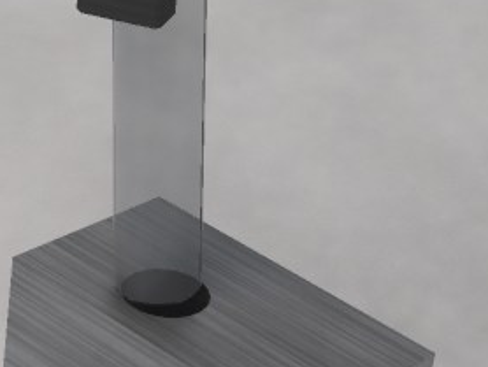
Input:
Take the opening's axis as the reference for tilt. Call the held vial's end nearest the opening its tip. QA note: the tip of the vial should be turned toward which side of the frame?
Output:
Left

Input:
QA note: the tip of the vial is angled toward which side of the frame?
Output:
Right

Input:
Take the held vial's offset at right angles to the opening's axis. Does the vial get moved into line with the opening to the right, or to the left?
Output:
right

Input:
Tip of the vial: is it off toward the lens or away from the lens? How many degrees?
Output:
Toward the lens, 2°

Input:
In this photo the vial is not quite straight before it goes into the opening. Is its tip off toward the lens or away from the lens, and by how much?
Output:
Toward the lens, 2°
